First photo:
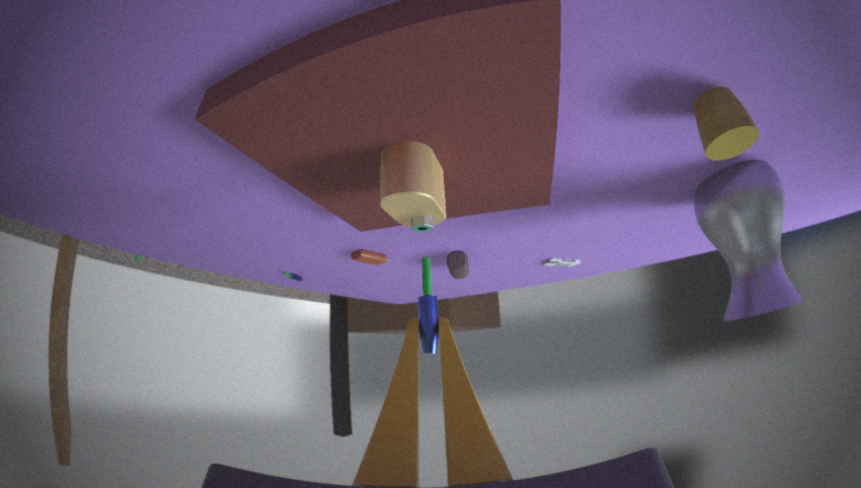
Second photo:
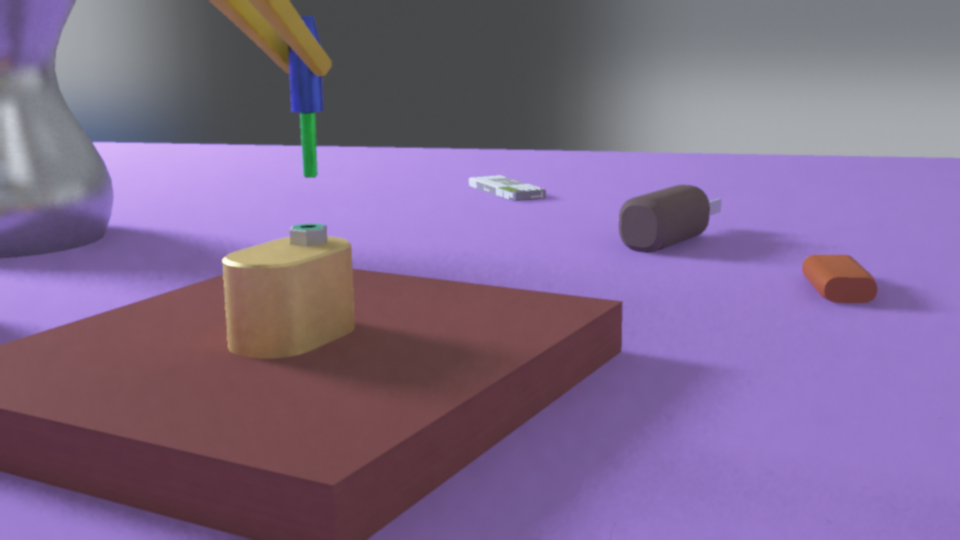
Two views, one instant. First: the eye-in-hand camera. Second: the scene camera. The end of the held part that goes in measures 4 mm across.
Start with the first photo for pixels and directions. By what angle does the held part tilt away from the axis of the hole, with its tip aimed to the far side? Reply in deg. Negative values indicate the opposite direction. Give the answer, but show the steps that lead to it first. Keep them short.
If it were straight, the held part would be seen about 75° from end-on
It's seen about 75° from end-on
Its tail end leans 75 - 75 = 0°
Answer: 0

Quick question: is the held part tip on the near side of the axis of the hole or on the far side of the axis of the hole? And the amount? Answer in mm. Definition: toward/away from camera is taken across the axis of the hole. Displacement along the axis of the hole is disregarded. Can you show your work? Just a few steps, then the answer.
The first photo: tip at [425, 257], hole at [422, 228]
The second photo: tip at [310, 177], hole at [308, 226]
Let g be the gap along the axis, d the offset away from the first photo's camera, and s the offset to the right in the first photo
s ≈ 1.0 mm
In the first photo it looks 13.2 mm out along the axis: 0.94 g + 0.34 d = 13.2
In the second photo it looks 1.2 mm across the axis (right is positive): 0.81 d - 0.59 s = 1.2
Solving: g = 13.2 mm, d = 2.2 mm
Answer: far side, 2.2 mm
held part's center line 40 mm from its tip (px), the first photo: [429, 346]
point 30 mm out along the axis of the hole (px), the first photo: [424, 293]
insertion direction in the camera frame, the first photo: [-0.04, -0.95, 0.29]
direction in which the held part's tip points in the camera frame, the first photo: [-0.04, -0.95, 0.29]
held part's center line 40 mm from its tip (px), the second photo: [303, 26]
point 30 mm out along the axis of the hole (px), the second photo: [303, 116]
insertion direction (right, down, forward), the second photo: [0.01, 0.97, 0.23]
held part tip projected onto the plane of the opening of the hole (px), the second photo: [312, 224]
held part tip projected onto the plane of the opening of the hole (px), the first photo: [424, 230]

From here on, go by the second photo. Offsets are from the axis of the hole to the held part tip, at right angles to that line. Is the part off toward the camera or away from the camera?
away from the camera

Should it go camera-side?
Yes.

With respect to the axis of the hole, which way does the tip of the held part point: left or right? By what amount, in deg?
0°

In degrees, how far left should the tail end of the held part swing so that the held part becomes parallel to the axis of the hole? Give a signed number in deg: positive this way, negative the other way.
0
